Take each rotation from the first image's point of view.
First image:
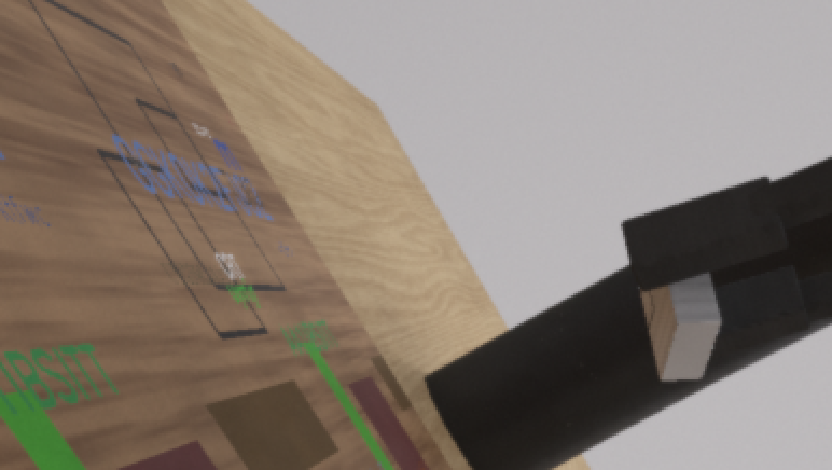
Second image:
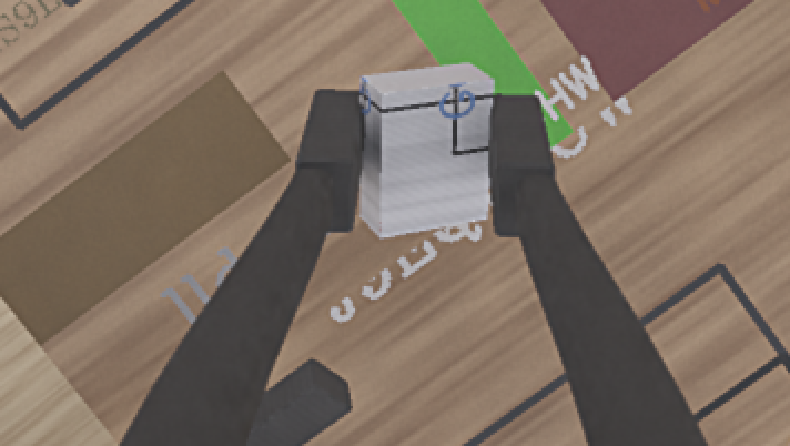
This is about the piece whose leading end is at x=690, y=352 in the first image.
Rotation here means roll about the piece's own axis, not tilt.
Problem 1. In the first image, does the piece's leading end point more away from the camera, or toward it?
toward
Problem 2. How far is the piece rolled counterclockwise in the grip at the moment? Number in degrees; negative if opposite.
-25
